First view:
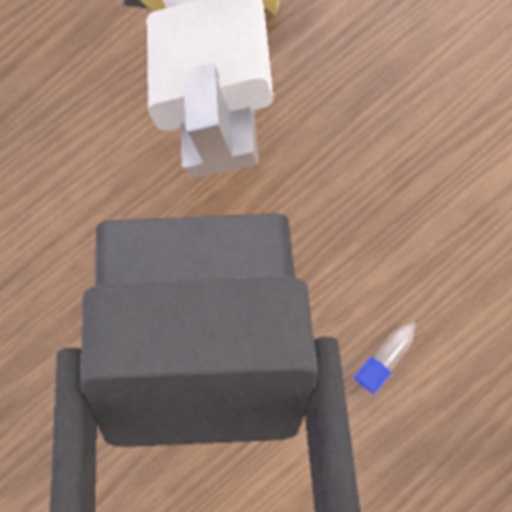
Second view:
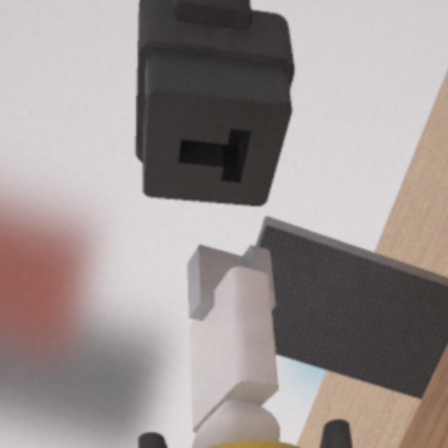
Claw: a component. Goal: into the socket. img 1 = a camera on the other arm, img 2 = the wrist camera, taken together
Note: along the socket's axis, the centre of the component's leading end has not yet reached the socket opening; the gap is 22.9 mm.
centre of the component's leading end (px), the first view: (213, 150)
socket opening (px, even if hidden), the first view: (194, 264)
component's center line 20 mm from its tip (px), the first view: (207, 61)
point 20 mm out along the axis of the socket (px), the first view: (189, 159)
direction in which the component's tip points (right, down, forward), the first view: [0.04, 0.90, -0.43]
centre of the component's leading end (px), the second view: (223, 260)
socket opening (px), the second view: (213, 154)
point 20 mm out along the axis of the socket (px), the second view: (217, 233)
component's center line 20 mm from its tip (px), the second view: (229, 351)
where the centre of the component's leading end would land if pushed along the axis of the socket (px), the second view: (218, 171)
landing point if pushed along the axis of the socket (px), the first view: (220, 268)
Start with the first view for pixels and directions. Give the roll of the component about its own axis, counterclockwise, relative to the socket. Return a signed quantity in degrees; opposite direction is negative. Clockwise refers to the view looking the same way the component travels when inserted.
-16
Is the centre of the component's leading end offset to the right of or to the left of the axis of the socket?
right
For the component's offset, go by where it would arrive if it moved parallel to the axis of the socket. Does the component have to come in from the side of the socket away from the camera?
Yes
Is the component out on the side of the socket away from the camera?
Yes
